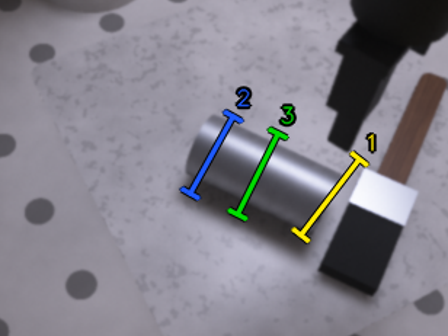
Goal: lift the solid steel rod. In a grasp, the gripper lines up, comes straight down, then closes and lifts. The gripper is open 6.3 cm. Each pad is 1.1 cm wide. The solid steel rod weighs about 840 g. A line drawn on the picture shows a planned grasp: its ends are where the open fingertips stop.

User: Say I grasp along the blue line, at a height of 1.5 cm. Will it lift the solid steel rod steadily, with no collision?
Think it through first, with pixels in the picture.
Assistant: Open fingertips: (190, 193) and (233, 116)
Way in: clear.
The fingers overlap it by 2.6 cm from their tips.
Width at the pads: 4.0 cm
Once gripped, the pads press on it head-on.
Weight: about 840 g
Center of mass: (262, 174), 3.4 cm horizontally from the middle of where it's gripped
That's more twist than the pads can resist.
Answer: No
